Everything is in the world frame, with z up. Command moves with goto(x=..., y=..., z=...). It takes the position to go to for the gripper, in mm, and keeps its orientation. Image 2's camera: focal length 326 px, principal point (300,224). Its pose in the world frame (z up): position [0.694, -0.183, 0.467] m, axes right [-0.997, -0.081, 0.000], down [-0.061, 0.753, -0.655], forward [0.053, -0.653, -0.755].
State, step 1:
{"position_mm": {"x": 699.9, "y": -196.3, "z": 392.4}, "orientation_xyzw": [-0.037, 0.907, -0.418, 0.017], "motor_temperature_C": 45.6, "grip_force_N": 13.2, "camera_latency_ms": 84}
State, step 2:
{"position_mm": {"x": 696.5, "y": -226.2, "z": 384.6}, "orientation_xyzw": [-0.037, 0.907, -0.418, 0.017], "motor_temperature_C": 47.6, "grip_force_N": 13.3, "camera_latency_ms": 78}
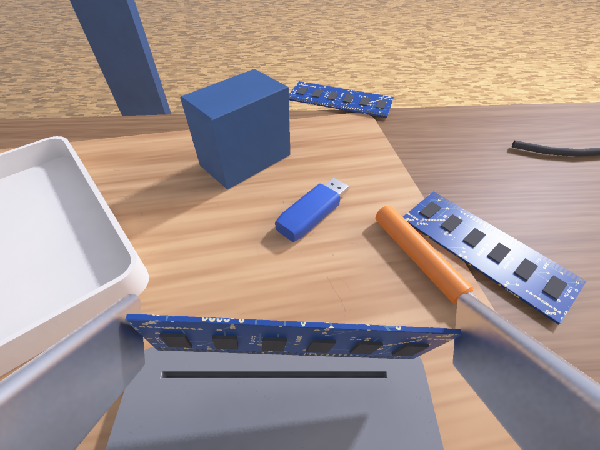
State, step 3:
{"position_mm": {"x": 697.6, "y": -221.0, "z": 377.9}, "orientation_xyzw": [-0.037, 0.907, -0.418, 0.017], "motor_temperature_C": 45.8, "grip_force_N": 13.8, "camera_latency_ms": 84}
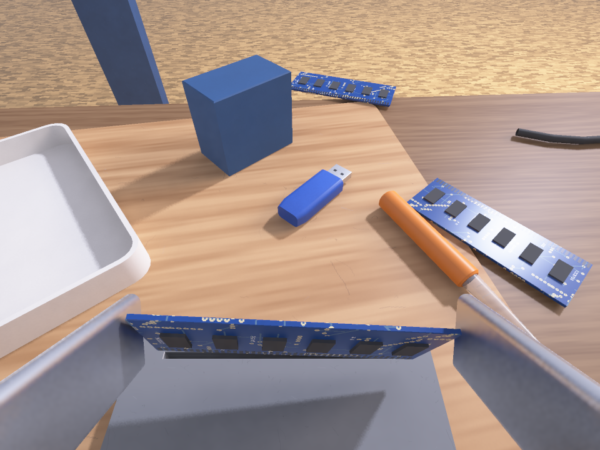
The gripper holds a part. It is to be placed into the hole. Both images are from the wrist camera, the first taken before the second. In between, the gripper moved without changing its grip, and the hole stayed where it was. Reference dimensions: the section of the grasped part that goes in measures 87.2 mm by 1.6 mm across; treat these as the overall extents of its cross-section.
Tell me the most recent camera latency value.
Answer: 84 ms
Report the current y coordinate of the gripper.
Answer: -221.0
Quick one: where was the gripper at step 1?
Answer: {"x": 699.9, "y": -196.3, "z": 392.4}
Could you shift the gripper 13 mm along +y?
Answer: goto(x=697.6, y=-208.0, z=377.9)
